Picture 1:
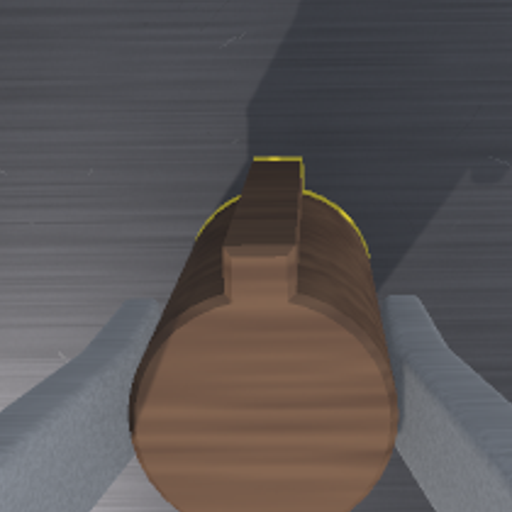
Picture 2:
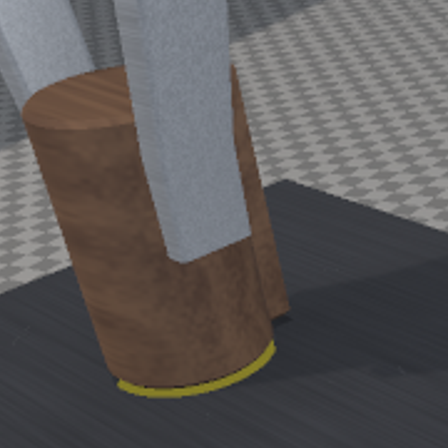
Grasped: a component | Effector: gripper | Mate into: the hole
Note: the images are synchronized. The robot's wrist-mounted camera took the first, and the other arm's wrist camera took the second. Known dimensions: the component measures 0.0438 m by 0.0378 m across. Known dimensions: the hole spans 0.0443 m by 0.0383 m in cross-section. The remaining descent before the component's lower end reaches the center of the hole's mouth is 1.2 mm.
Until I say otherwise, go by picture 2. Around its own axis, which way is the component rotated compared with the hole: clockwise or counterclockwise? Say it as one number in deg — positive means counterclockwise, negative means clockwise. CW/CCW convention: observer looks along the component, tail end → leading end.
0
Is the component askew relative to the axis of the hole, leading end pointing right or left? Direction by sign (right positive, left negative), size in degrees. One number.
0
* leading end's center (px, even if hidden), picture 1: [279, 277]
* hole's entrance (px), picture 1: [279, 275]
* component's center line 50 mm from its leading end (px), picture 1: [265, 397]
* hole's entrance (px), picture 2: [193, 354]
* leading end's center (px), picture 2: [191, 350]
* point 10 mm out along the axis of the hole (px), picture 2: [181, 314]
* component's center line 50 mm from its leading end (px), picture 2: [126, 125]
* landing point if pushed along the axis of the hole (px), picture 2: [193, 354]
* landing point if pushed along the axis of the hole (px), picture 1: [279, 275]
